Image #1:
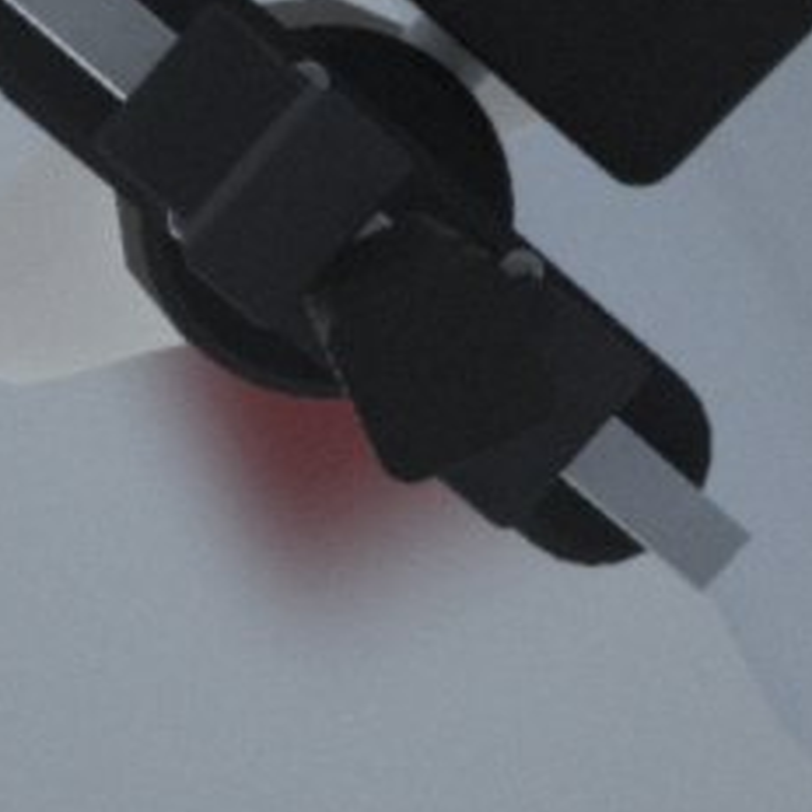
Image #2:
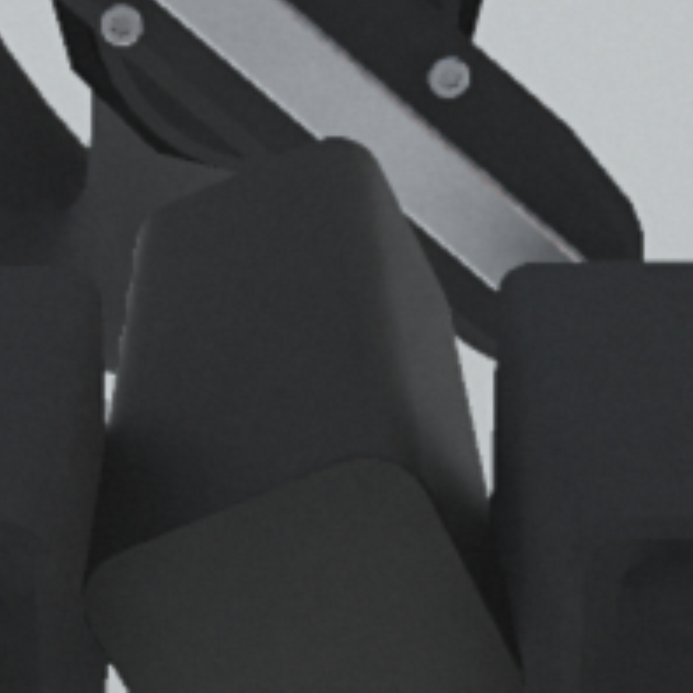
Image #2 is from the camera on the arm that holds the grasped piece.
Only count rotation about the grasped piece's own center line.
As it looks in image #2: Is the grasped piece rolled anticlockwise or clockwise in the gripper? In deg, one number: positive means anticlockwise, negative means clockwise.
25
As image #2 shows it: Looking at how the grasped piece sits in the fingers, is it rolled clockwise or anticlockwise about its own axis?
Anticlockwise
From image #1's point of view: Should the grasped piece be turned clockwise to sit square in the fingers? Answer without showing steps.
No
